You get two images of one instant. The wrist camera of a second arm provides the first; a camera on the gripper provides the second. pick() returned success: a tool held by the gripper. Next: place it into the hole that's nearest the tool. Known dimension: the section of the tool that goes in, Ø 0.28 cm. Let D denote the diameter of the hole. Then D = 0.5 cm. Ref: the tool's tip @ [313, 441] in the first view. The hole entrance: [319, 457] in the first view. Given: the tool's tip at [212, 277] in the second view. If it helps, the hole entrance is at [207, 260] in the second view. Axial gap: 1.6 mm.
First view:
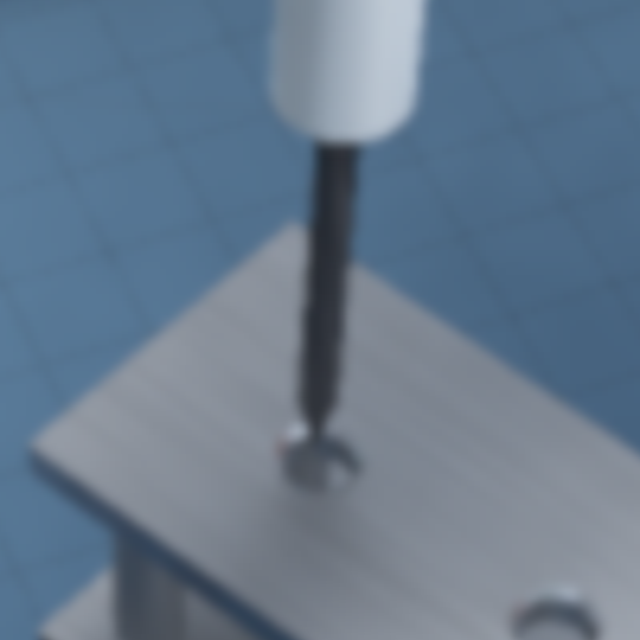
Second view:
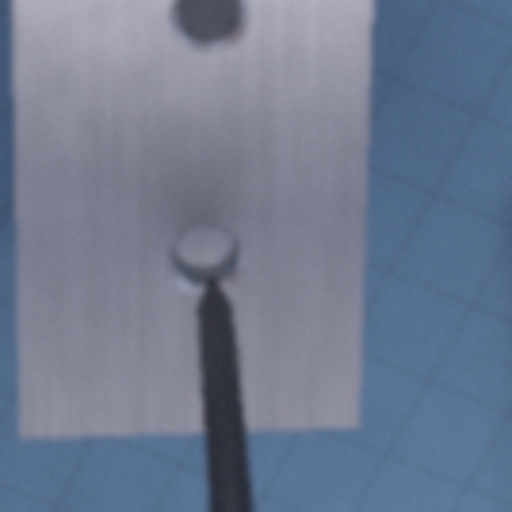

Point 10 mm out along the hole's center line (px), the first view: [323, 359]
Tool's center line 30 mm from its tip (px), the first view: [340, 112]
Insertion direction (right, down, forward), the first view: [-0.02, 0.59, 0.81]
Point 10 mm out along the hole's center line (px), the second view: [219, 342]
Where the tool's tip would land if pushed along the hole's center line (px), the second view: [210, 264]
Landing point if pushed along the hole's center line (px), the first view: [313, 457]
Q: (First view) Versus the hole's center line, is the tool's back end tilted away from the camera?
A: Yes
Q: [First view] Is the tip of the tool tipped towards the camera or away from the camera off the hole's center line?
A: Towards
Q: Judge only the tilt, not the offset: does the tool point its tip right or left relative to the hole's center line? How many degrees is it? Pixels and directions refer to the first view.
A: Left, 1°
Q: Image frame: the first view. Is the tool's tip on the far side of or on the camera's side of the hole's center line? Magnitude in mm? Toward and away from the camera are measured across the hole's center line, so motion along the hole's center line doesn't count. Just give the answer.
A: 0.0 mm
